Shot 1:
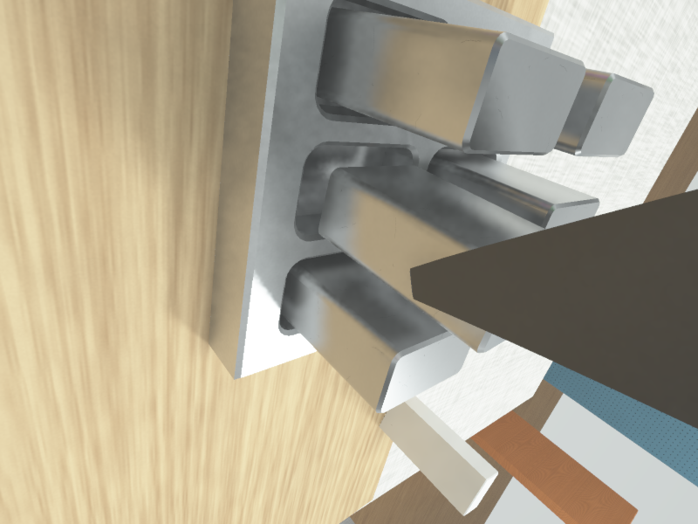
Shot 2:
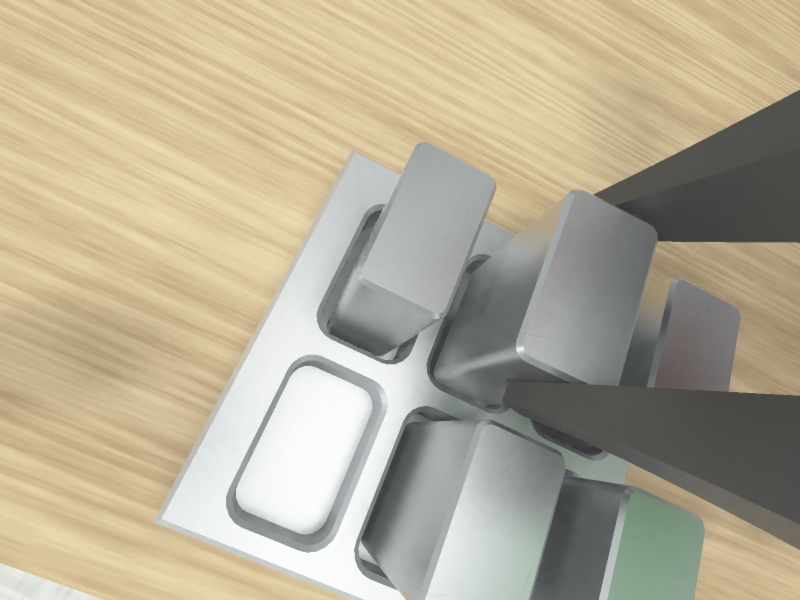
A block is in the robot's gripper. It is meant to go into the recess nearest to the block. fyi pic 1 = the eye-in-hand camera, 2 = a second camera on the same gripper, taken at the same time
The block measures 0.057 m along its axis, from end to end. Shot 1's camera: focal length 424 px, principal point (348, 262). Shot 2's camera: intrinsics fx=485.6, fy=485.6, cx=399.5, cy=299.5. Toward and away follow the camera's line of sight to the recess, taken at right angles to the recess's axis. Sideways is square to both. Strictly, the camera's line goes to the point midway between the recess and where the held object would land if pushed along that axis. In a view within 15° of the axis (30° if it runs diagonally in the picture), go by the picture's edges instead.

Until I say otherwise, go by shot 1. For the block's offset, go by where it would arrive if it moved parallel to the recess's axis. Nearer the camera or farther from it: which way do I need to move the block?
Nearer the camera.
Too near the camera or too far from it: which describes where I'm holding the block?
Too far from it.
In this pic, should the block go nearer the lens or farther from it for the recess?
Nearer
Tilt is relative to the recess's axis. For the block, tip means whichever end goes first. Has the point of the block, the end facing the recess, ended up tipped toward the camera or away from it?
Toward the camera
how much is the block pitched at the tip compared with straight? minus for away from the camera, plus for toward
+3°
